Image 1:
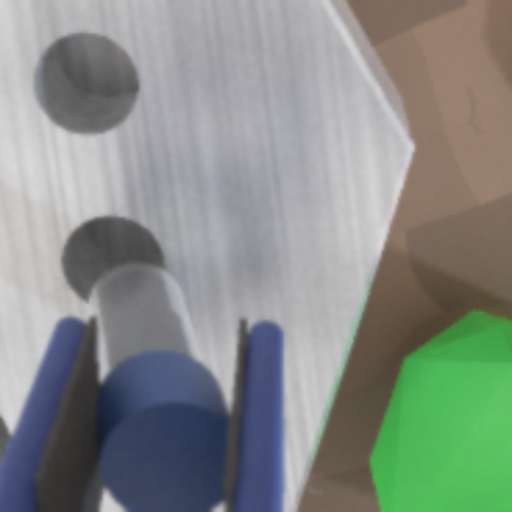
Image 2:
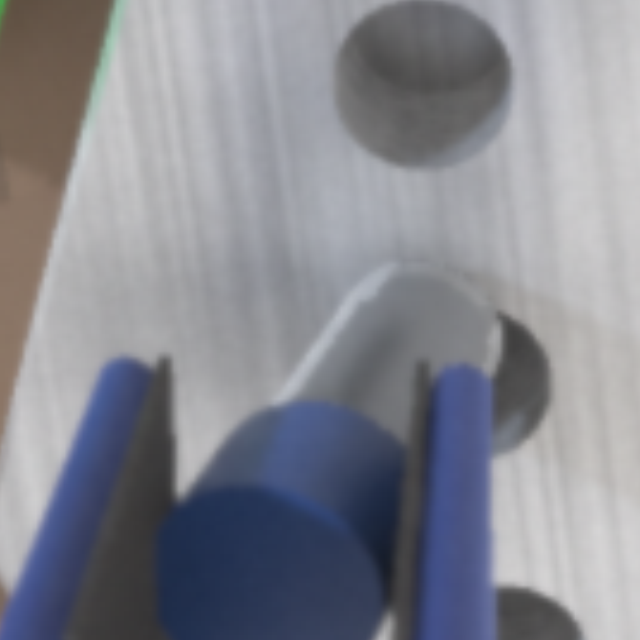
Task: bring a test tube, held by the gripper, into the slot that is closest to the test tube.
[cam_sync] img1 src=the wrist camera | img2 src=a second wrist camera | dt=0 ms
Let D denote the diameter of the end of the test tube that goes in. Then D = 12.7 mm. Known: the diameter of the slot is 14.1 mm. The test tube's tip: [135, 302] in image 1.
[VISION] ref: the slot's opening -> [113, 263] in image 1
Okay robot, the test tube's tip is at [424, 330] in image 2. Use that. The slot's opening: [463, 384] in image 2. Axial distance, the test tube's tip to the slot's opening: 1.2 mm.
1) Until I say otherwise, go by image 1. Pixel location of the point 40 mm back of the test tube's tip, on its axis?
[165, 435]

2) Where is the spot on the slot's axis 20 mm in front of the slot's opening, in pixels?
[94, 319]

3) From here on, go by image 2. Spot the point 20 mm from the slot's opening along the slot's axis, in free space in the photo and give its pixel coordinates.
[458, 490]

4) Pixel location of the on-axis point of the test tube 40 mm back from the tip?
[291, 546]

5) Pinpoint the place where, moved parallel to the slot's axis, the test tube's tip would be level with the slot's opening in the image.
[424, 324]

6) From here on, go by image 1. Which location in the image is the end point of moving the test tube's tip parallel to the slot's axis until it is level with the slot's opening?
[136, 299]

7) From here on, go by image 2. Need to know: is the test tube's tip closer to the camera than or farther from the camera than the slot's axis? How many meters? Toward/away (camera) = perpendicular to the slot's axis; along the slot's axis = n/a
closer, 0.0050 m

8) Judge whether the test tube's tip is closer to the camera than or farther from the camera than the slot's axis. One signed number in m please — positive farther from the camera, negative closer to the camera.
-0.0050

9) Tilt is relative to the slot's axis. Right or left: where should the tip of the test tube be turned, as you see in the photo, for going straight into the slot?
left

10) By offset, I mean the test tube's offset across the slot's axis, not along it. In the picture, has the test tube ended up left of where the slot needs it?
Yes

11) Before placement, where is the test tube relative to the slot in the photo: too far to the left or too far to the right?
It's too far to the left.

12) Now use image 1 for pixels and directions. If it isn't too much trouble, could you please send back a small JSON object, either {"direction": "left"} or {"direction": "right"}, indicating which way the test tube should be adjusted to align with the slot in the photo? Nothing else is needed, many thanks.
{"direction": "left"}

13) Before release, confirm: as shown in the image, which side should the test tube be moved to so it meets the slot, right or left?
Left

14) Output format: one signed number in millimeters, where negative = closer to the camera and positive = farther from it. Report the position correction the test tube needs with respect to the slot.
-4.1

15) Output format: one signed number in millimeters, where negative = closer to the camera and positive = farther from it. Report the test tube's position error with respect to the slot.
4.1
